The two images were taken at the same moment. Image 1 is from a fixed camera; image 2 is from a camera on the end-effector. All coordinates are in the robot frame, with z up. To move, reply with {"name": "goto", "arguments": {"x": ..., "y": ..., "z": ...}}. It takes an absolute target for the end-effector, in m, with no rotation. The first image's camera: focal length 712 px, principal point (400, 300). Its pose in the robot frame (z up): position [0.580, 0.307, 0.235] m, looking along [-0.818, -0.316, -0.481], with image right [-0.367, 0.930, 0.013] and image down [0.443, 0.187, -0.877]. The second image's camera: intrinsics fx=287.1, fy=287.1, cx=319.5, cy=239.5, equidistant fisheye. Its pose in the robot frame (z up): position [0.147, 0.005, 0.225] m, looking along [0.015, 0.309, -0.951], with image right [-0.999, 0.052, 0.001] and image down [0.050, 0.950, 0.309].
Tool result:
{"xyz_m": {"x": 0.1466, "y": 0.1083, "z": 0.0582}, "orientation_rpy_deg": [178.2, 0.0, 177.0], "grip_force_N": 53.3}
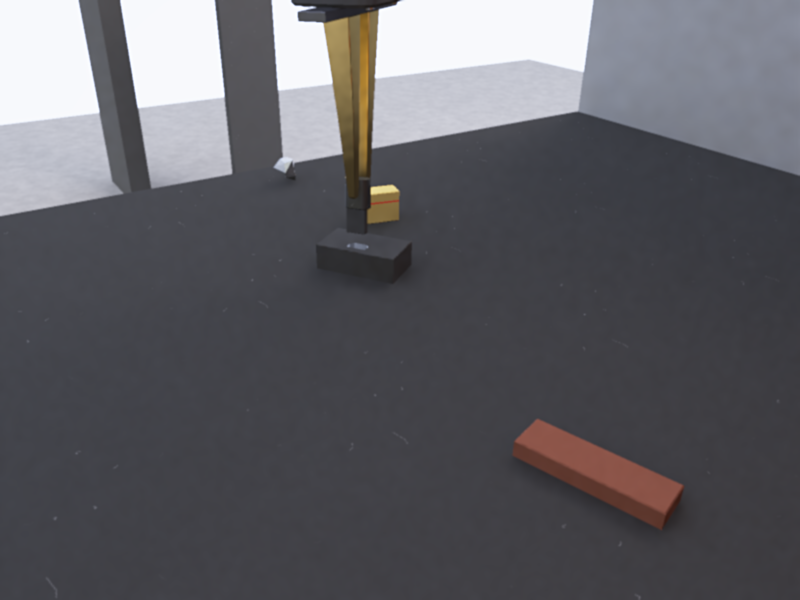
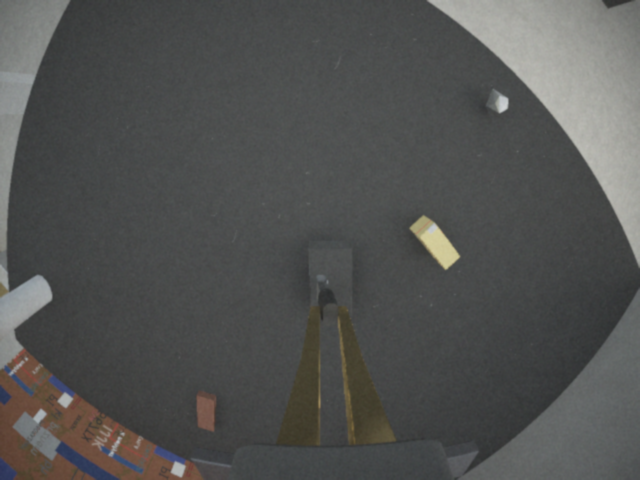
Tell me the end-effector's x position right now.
0.1466
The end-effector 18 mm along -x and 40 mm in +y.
{"name": "goto", "arguments": {"x": 0.1286, "y": 0.1483, "z": 0.0582}}
